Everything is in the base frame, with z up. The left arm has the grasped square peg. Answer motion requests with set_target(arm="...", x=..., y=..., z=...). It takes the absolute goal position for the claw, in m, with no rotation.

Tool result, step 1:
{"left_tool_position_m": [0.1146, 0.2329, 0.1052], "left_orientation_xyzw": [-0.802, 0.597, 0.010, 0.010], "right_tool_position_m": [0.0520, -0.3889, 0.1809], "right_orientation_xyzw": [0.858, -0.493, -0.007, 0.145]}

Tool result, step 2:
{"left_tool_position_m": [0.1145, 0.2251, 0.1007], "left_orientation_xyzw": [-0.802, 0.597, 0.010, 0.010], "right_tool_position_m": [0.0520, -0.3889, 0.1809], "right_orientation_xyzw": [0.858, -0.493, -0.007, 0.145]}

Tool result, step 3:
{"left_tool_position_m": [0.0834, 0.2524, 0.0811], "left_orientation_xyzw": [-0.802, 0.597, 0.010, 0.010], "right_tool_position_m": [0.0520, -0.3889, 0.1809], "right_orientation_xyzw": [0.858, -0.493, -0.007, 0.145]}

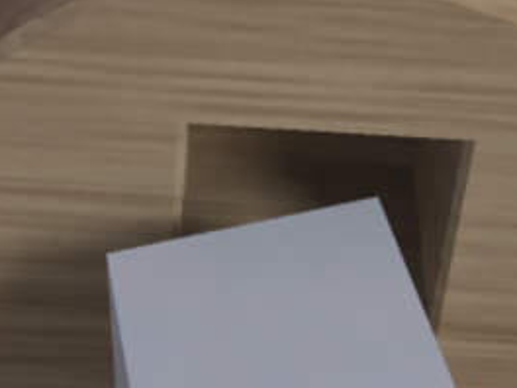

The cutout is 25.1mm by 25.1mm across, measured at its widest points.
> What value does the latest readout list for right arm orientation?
[0.858, -0.493, -0.007, 0.145]
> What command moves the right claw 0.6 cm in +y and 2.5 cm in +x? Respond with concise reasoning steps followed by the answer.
Now at [0.0520, -0.3889, 0.1809]
Move by [0.0250, 0.0060, 0.0000]
x: 0.0520 + 0.0250 = 0.0770
y: -0.3889 + 0.0060 = -0.3829
z: 0.1809 + 0.0000 = 0.1809
So: set_target(arm="right", x=0.0770, y=-0.3829, z=0.1809)
